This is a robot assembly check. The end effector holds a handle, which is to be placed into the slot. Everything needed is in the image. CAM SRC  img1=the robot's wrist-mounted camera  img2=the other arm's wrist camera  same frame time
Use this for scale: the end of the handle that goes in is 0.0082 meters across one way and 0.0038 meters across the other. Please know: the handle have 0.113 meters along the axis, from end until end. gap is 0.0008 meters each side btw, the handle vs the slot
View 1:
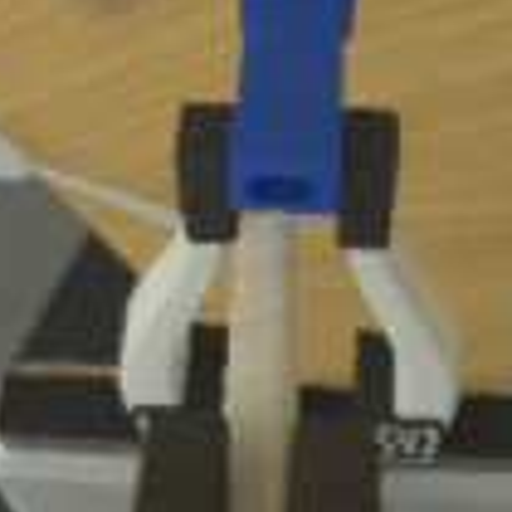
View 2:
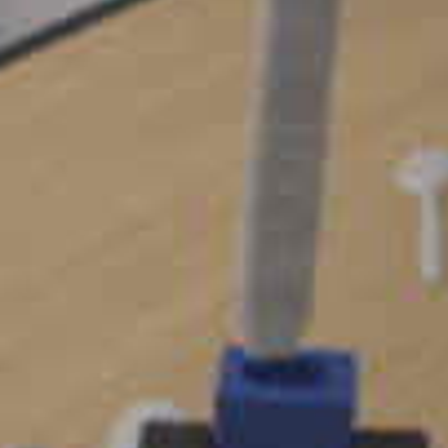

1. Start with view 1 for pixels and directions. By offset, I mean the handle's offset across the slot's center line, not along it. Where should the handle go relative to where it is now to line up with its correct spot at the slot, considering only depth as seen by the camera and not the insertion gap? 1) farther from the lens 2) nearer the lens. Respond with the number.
2
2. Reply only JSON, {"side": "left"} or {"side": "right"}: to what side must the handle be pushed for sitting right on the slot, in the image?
{"side": "right"}
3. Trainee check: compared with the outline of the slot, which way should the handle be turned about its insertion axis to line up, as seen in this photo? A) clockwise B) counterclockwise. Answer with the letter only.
A
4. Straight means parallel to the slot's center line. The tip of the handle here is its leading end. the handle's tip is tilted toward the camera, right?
no
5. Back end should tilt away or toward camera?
away
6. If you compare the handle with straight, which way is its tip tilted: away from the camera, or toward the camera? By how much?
Away from the camera, 20.1 degrees
